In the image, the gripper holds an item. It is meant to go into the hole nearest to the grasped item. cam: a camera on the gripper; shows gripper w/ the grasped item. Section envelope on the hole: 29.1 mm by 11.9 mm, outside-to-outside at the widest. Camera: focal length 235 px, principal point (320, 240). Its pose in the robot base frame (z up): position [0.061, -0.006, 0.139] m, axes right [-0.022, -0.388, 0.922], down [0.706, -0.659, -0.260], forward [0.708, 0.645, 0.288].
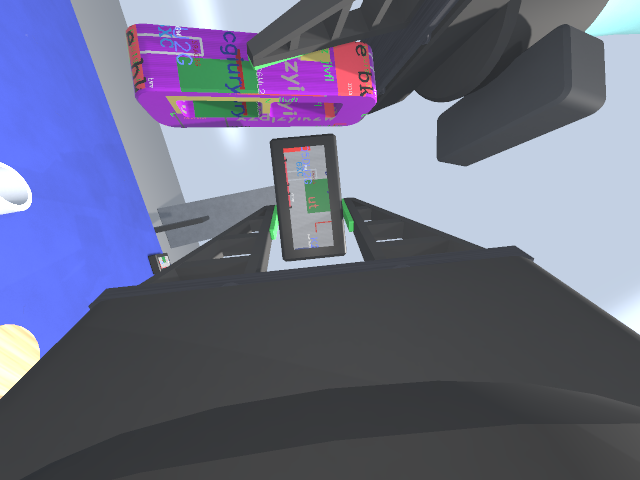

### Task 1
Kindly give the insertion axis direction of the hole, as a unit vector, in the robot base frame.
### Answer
[-0.73, 0.67, 0.13]

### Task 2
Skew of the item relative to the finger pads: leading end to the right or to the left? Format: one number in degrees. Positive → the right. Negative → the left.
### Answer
0

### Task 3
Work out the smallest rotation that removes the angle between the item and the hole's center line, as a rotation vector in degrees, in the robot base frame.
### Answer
[-1, -1, -1]

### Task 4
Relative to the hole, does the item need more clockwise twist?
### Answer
Yes.

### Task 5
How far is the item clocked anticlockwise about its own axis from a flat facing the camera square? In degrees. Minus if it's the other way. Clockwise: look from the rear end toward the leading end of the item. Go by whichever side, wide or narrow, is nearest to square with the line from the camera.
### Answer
0

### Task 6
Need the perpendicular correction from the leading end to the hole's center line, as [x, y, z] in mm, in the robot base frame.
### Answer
[-5.4, -6.1, 0.5]

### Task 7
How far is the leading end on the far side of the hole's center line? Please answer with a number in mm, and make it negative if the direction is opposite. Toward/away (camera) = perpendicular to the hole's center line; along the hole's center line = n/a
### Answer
+8

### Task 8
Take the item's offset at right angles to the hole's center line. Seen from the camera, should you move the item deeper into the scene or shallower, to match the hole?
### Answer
Shallower

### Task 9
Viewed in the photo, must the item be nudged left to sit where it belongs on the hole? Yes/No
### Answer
No

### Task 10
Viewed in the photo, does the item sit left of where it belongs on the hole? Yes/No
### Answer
Yes

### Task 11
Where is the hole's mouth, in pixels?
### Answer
(306, 110)

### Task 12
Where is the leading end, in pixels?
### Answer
(302, 139)

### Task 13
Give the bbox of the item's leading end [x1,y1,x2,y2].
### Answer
[272, 133, 332, 145]

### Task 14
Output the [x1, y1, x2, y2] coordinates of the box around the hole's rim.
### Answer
[269, 101, 344, 117]

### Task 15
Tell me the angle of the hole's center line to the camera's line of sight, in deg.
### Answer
64

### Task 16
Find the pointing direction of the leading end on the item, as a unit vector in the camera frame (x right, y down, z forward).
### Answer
[-0.10, -0.99, -0.06]

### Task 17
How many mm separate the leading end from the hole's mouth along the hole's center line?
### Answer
9 mm

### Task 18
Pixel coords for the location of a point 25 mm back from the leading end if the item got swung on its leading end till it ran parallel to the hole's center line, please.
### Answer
(309, 196)
